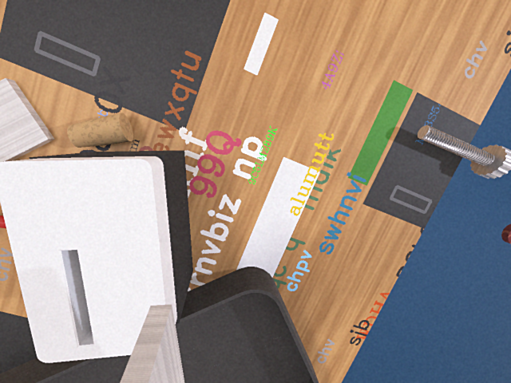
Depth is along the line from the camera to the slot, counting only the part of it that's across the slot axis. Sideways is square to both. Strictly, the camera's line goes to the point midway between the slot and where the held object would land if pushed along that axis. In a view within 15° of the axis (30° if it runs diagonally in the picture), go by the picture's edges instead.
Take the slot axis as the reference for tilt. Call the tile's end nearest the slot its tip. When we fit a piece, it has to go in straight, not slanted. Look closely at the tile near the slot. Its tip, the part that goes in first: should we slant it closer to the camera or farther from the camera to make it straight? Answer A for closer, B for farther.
B

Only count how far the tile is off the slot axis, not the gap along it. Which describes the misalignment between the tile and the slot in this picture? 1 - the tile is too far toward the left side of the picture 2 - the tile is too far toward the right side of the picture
2

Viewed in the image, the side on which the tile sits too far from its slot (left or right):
Right
